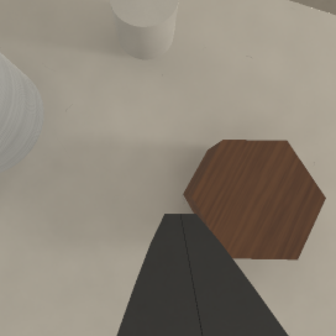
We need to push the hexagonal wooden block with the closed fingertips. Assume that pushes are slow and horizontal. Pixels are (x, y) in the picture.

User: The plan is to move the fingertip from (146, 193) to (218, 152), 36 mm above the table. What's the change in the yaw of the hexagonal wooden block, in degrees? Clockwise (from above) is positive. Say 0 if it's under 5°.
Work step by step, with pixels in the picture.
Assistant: In the picture, it goes mostly right.
The center of mass is at (245, 195). Projected to the push's height, it's at (253, 196).
The push's line passes above the center of mass.
Pushing right, above the center of mass, turns it clockwise.
Answer: 25
